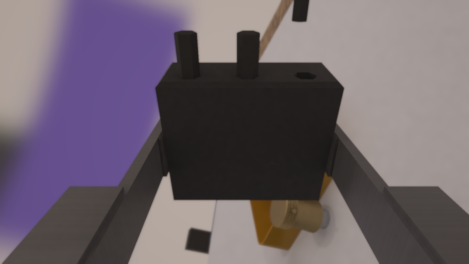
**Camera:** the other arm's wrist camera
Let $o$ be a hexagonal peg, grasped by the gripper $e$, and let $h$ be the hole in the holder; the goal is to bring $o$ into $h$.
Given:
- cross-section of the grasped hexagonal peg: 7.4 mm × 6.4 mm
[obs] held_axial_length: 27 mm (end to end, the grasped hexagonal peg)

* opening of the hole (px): x=305, y=75
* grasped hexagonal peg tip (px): x=299, y=21
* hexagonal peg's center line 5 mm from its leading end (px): x=300, y=8
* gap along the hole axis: 11 mm
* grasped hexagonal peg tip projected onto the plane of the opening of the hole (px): x=295, y=46
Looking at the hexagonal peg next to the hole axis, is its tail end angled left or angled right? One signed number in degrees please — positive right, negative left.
0
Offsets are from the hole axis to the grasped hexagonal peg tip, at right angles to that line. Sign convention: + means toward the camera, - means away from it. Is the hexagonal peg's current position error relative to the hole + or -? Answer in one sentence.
The error is -.
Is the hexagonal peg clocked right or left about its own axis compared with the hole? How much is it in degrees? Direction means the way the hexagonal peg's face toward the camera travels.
Unclear from this view: probably between 12° right and 40° right. A closer look or another angle would help.
